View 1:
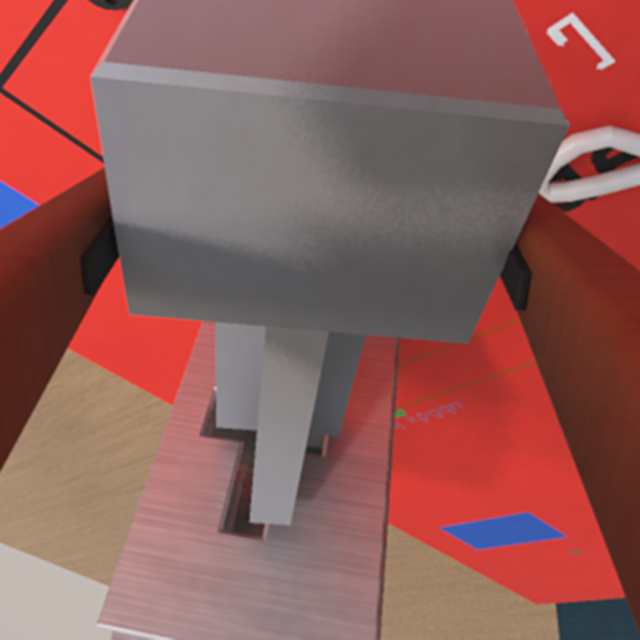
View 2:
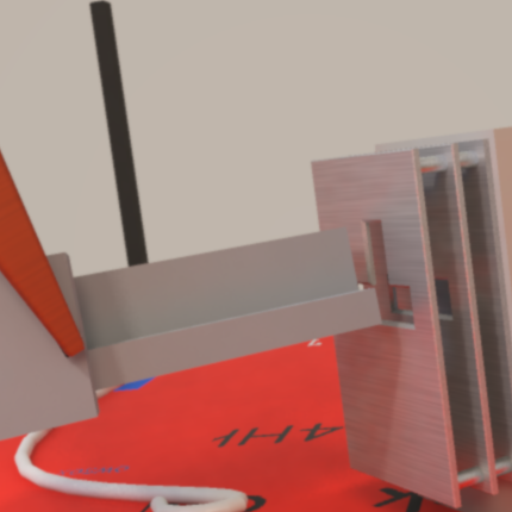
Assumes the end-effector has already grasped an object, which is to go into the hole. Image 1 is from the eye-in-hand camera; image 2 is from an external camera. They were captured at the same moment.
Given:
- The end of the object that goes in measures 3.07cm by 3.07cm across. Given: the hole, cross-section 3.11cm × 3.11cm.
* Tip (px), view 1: (276, 451)
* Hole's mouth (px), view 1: (258, 460)
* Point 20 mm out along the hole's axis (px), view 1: (254, 424)
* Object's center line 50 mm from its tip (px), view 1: (290, 339)
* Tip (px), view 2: (349, 276)
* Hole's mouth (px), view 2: (377, 272)
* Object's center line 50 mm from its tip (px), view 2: (197, 308)
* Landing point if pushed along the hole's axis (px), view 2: (368, 272)
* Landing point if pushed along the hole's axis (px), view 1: (277, 463)
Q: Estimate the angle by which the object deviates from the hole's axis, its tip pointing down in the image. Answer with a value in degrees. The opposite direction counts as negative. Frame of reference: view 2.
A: 0
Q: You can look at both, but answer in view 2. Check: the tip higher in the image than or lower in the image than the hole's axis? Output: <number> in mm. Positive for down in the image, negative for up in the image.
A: -0.6
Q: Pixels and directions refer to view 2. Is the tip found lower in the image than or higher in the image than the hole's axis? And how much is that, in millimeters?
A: Higher, 0.6 mm
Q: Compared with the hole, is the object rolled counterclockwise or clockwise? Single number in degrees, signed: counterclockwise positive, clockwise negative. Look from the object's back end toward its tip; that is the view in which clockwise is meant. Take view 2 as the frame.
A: 7
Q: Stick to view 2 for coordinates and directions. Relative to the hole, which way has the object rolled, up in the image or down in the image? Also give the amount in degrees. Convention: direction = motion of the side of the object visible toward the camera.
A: Up, 7°
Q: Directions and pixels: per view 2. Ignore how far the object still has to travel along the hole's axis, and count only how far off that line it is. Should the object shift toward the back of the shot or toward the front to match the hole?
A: Toward the front
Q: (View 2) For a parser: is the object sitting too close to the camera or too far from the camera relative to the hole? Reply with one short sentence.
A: It is too far from the camera.
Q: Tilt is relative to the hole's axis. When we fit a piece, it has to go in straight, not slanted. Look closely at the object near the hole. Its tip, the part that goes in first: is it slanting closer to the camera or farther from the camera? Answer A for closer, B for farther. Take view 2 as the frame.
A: A
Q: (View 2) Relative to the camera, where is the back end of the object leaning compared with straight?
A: Away from the camera
